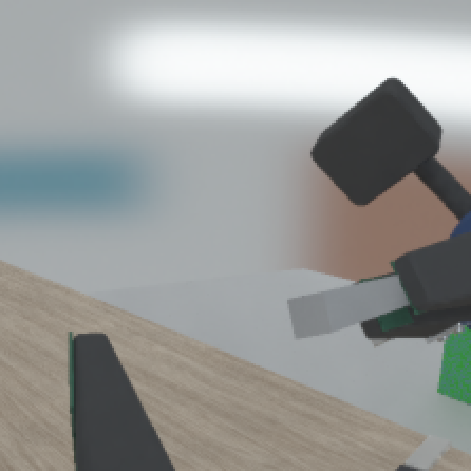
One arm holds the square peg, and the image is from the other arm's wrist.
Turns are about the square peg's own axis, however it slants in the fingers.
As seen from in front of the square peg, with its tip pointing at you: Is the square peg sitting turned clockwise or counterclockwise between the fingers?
clockwise

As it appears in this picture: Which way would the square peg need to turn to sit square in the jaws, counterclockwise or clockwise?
counterclockwise

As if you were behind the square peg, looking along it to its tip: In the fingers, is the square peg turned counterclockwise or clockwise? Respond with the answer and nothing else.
counterclockwise

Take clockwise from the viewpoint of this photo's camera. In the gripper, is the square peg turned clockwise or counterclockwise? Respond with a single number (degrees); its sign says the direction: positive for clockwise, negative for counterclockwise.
16
